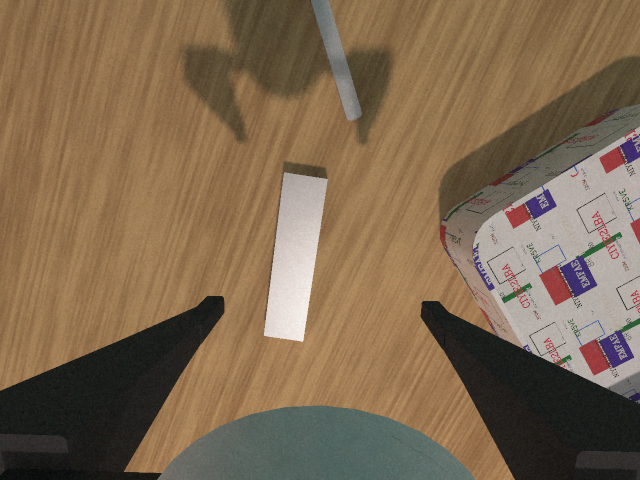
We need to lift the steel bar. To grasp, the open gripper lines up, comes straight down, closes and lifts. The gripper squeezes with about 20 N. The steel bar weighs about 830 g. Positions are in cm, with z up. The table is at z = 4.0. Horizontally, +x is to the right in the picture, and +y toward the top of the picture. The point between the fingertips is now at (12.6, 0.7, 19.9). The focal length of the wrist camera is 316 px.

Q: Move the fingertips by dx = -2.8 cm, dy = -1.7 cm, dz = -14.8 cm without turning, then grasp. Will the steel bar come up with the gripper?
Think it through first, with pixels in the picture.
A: Open fingertips: (245, 258) and (342, 260)
Their height above the table: 1.1 cm
Way in: clear.
The fingers overlap it by 0.7 cm from their tips.
Width at the pads: 3.9 cm
Once gripped, the pads press on it about 5° from head-on.
Weight: about 830 g
Center of mass: (294, 259), 0.0 cm horizontally from the middle of where it's gripped
The pads can hold that.
Answer: Yes.

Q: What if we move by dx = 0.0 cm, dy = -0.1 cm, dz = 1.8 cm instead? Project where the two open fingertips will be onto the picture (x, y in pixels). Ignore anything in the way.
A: (210, 325) and (434, 330)

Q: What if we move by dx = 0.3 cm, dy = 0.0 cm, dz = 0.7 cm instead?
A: (225, 311) and (431, 316)

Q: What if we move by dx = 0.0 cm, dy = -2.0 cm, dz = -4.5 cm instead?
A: (249, 305) and (396, 309)

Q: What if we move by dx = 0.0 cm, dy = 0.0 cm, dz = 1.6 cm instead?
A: (213, 319) and (432, 325)

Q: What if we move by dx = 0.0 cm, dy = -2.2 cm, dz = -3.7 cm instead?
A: (246, 314) and (399, 317)

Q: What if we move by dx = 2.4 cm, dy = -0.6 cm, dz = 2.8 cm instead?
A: (265, 348) and (505, 354)

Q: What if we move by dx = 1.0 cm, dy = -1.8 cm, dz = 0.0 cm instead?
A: (247, 339) and (439, 344)

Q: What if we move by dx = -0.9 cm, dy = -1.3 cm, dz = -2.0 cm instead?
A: (220, 311) and (390, 315)
